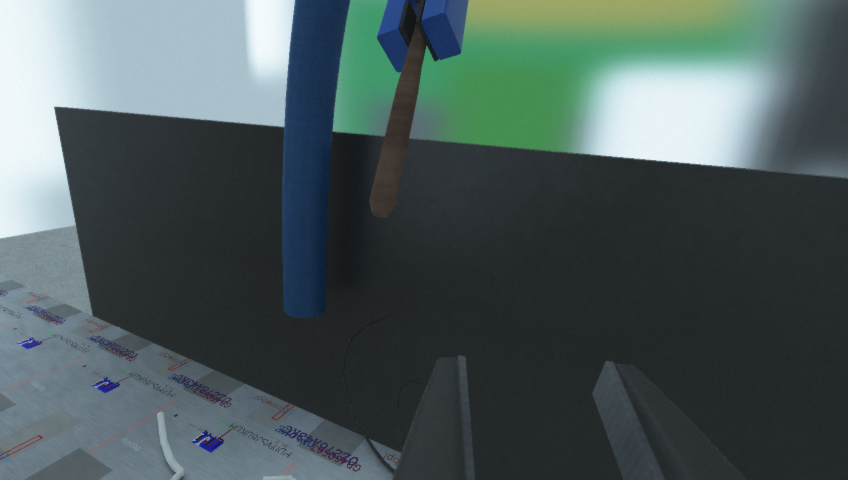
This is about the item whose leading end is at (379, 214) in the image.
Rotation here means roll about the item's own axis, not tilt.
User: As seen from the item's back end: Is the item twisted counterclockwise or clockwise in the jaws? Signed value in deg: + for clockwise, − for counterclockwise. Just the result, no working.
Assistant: -22

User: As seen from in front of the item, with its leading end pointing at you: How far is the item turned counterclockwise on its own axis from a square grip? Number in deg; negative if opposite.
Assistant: -22

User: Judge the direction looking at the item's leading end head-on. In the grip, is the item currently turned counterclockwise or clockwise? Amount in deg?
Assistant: clockwise, 22°

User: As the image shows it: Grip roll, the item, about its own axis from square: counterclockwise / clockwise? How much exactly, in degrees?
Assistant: clockwise, 22°
